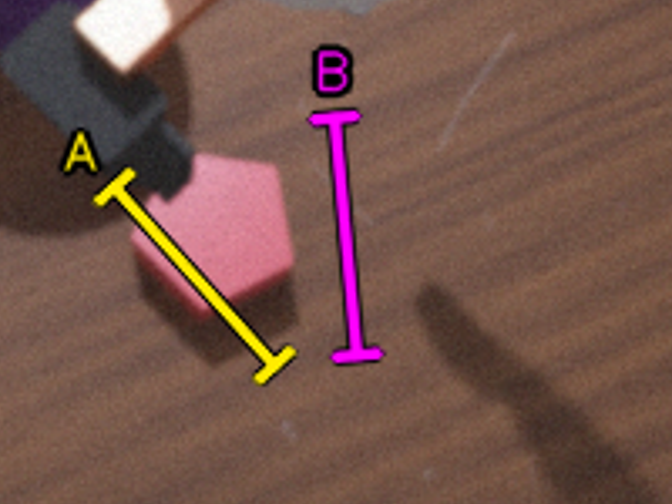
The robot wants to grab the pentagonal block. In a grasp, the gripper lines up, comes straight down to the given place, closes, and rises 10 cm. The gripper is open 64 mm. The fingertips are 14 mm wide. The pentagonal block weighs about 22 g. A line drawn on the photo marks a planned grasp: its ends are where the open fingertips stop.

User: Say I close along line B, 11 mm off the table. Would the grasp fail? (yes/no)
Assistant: yes
